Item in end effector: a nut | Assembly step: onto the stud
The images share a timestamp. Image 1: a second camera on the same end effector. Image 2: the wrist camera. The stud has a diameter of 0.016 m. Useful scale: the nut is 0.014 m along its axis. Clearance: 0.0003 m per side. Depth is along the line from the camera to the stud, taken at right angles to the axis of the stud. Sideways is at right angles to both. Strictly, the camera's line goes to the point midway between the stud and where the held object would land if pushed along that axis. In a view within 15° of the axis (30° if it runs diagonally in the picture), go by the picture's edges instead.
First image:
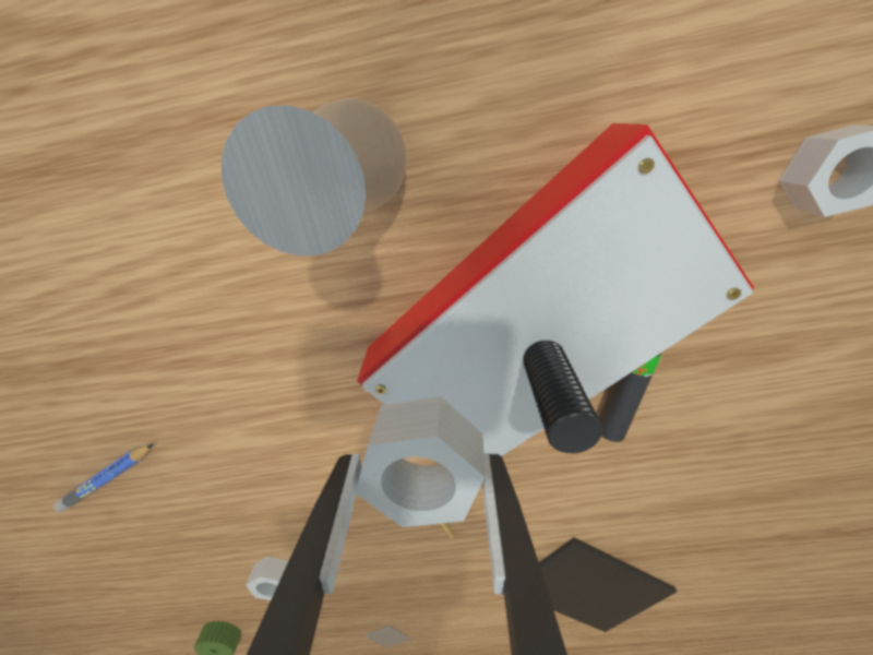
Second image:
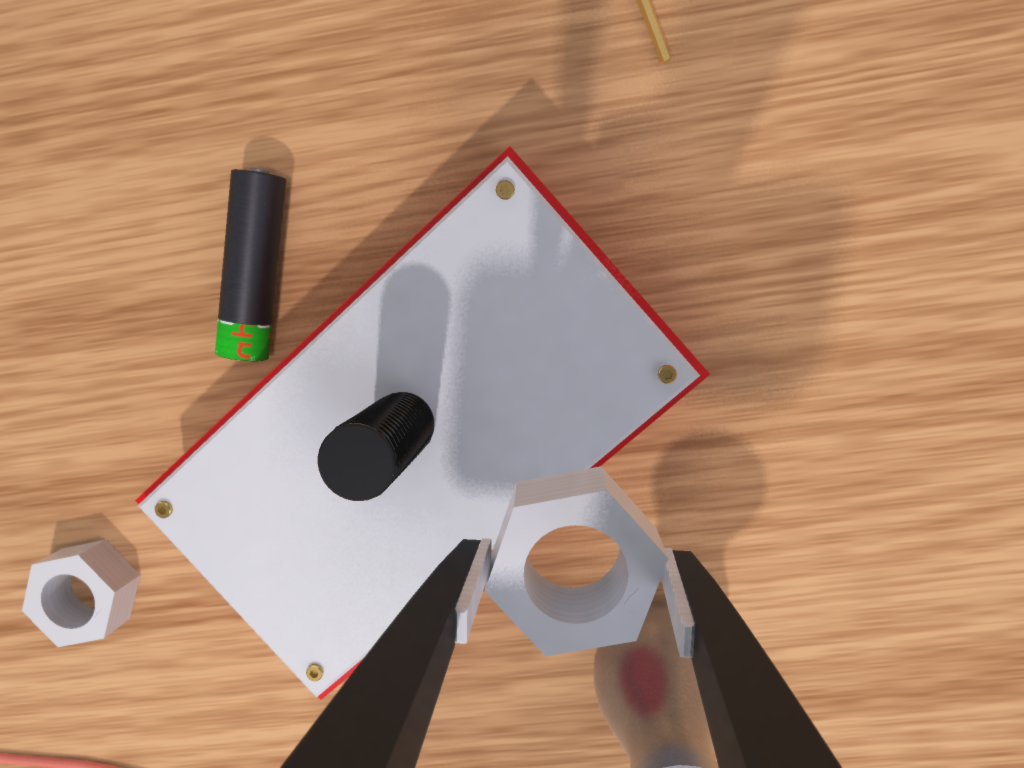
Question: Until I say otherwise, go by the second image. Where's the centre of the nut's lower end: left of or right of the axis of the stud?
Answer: right

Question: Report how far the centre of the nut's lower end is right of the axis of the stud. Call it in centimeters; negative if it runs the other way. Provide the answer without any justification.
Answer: 4.19

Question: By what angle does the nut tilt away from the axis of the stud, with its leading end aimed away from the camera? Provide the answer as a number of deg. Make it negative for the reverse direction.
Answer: -0.3
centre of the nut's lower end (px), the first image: [424, 441]
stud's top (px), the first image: [575, 435]
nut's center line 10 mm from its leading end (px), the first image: [419, 472]
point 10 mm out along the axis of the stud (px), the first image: [586, 462]
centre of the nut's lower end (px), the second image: [572, 542]
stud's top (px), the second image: [355, 463]
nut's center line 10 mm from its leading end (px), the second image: [574, 565]
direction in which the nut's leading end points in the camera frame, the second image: [0.04, -0.18, 0.98]
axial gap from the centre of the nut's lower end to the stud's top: 1.15 cm
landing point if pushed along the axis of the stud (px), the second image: [573, 522]
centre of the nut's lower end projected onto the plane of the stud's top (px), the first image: [426, 410]
